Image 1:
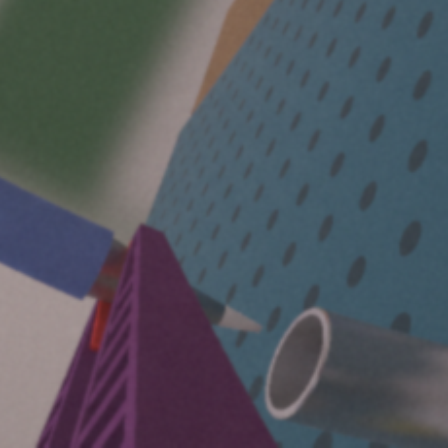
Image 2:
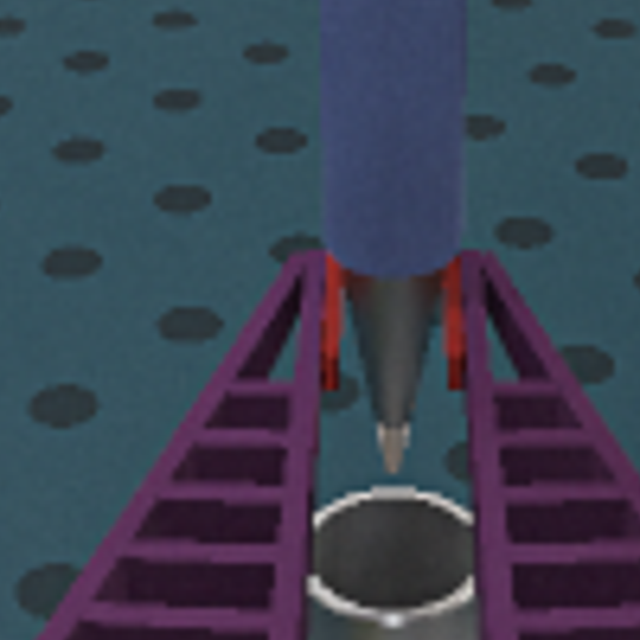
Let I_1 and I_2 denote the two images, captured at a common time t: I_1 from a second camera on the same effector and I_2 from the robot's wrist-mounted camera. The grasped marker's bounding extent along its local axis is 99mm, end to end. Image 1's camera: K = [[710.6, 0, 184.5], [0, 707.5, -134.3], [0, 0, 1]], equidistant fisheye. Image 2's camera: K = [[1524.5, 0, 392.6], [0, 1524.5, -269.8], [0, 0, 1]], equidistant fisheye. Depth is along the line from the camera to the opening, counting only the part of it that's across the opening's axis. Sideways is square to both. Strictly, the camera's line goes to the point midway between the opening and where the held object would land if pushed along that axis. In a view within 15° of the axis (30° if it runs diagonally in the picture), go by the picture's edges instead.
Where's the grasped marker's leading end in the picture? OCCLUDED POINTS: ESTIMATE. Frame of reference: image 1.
[259, 329]
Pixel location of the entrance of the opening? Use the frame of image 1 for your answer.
[295, 362]
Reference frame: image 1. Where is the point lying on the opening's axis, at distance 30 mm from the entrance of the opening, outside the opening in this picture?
[147, 310]
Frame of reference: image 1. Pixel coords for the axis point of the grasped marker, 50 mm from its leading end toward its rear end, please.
[19, 229]
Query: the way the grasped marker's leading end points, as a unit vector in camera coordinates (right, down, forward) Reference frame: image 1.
[0.90, 0.44, -0.02]
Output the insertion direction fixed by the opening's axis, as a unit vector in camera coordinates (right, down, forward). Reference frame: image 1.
[0.90, 0.44, -0.02]
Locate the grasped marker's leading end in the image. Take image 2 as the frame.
[393, 469]
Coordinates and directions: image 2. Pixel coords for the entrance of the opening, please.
[393, 551]
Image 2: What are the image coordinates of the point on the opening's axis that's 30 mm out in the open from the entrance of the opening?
[393, 359]
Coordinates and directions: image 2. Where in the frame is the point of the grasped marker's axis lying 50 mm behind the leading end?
[393, 112]
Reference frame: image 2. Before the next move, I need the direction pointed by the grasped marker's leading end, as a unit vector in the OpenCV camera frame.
[0.00, 0.97, 0.24]
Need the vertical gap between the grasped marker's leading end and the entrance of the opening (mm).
7 mm
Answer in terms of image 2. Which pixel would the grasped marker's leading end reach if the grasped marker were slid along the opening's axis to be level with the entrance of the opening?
[393, 509]
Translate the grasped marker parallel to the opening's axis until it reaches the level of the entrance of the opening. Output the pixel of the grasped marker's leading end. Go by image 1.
[290, 339]
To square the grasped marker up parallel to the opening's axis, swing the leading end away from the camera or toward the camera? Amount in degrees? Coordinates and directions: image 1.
0 degrees
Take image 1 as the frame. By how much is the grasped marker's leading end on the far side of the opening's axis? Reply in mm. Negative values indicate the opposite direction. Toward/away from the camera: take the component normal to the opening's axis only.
6
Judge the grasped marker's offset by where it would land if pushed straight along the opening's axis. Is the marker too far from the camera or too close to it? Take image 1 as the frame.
Too far from the camera, by 6 mm.
